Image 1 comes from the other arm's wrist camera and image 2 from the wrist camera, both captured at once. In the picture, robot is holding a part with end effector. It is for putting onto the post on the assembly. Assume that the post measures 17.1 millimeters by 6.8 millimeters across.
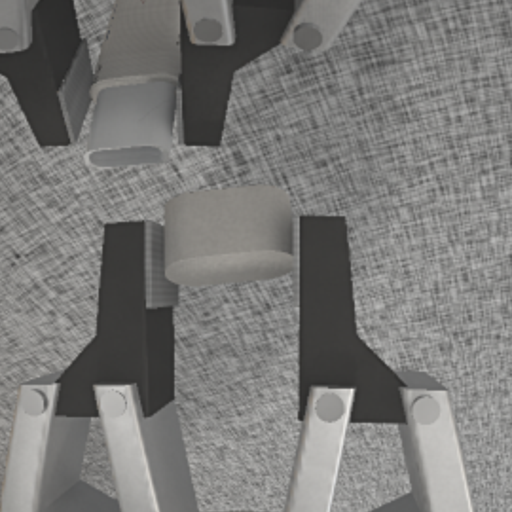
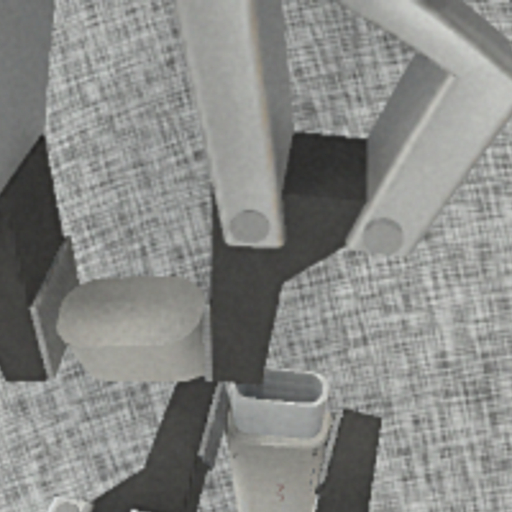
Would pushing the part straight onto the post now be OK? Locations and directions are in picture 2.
No. Swing the part's tail end 6° right, pivoting on its leading end. Move the part 20.2 mm right and 4.5 mm to the near side. Then slide it straight on.
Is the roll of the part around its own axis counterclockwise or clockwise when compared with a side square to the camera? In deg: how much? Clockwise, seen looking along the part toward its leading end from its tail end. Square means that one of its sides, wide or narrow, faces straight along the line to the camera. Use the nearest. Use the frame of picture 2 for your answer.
35° clockwise
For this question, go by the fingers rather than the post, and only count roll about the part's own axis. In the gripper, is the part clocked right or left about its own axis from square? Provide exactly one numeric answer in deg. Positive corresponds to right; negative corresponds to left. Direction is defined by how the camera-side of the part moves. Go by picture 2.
-3
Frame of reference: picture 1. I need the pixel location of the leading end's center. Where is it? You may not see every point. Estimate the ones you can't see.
[226, 204]
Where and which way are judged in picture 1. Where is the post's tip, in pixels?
[125, 156]
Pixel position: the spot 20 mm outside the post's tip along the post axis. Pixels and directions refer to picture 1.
[111, 246]
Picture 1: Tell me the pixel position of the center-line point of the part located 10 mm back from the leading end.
[229, 254]
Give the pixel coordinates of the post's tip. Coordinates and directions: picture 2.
[279, 385]
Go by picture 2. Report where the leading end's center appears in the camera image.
[150, 349]
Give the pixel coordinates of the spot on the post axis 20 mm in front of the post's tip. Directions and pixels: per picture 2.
[281, 331]
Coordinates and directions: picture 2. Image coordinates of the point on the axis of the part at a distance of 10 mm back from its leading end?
[133, 319]
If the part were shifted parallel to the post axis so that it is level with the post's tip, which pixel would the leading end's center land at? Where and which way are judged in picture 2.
[160, 381]
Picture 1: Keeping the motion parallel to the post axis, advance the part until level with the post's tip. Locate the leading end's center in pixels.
[230, 147]
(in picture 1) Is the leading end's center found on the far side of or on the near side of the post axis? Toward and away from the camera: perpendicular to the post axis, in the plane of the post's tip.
near side
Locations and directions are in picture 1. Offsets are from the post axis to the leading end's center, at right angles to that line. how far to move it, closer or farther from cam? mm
farther, 6.4 mm
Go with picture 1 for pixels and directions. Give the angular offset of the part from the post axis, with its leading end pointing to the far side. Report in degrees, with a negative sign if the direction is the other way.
+1
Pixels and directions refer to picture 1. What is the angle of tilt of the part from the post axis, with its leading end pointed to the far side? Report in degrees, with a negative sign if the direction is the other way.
+1
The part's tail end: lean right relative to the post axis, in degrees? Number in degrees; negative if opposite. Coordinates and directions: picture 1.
+6
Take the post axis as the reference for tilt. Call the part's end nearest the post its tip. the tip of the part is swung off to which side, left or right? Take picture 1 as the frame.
left
